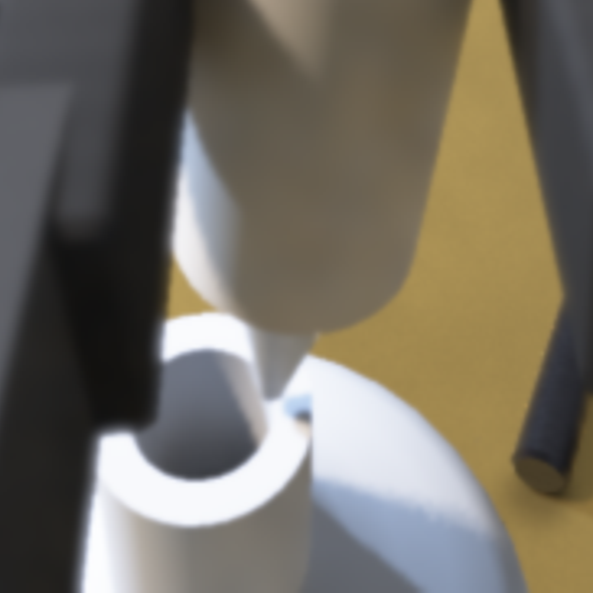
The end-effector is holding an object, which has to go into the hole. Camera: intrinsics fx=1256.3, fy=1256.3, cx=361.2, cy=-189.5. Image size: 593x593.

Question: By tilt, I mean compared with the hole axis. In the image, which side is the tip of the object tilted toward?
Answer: Left
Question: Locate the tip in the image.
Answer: [271, 389]
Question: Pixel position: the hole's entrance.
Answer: [202, 411]
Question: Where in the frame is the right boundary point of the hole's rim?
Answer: [274, 405]
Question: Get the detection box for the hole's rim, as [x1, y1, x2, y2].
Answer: [129, 347, 273, 481]
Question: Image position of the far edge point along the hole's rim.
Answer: [201, 347]
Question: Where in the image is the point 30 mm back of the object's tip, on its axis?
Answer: [315, 92]
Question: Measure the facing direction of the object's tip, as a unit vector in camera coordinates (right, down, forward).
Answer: [-0.12, 0.84, 0.53]
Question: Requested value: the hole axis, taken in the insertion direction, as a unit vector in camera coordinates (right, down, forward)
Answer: [-0.03, 0.85, 0.53]
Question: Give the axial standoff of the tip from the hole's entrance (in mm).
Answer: 2.1 mm
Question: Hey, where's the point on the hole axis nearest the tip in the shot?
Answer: [201, 394]
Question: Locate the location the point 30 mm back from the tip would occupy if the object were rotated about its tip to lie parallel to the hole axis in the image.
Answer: [269, 88]
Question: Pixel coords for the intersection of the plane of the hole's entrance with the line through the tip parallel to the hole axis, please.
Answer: [271, 406]
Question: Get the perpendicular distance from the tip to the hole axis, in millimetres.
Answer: 5.1 mm
